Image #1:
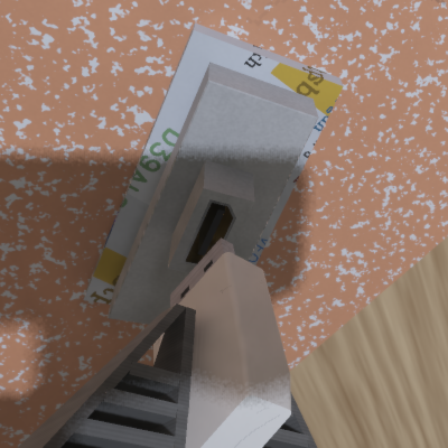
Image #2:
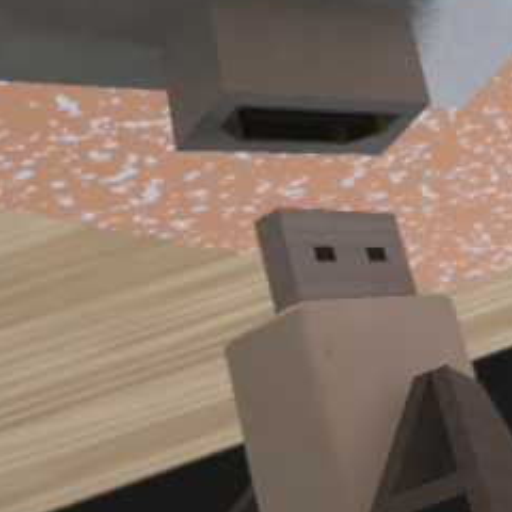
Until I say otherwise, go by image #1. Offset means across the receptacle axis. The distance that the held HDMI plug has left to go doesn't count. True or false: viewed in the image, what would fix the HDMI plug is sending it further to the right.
True
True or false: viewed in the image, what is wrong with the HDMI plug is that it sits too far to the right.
False
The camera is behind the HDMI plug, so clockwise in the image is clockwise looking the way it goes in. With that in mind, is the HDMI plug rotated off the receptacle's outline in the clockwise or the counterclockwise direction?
It's rotated off in the clockwise direction.
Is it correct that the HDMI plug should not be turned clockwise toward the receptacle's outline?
Yes
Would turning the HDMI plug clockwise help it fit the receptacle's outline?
No.
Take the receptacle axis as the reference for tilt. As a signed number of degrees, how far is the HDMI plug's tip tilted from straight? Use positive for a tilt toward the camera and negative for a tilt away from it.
-4°
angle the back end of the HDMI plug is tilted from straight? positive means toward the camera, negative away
+4°
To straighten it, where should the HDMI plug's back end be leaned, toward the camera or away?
It should be leaned away from the camera.
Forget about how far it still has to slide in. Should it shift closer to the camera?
Yes
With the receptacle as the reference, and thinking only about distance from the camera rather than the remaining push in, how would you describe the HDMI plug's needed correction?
Closer to the camera
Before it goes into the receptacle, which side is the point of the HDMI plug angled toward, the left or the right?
It's angled toward the left.
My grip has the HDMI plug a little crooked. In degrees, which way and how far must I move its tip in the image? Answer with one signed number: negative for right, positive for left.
-5°
